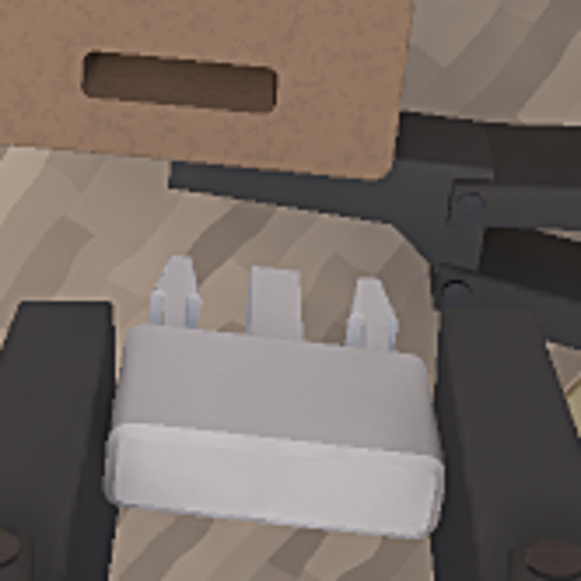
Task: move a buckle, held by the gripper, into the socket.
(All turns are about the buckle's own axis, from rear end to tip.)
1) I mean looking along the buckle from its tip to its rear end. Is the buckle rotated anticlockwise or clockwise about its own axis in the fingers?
Anticlockwise
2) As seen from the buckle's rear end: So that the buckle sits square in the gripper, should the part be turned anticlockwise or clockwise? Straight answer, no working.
Anticlockwise
